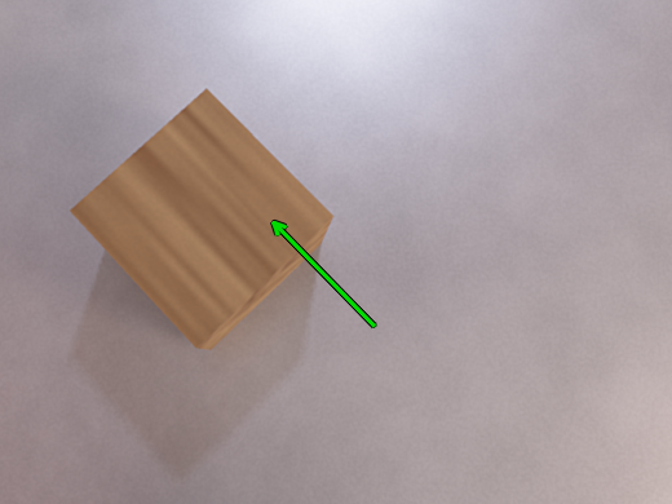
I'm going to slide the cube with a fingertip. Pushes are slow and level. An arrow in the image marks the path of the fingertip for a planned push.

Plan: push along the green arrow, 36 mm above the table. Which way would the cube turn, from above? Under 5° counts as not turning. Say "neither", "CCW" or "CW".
CCW
